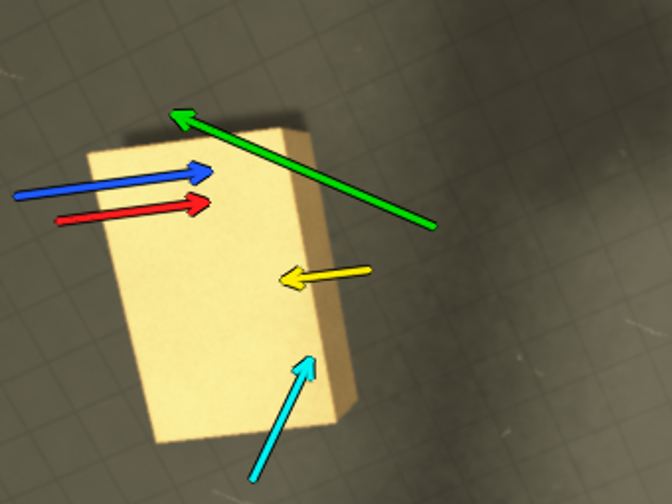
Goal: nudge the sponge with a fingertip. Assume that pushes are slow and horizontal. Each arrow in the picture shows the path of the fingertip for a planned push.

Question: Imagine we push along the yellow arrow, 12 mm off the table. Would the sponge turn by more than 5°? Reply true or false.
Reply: false
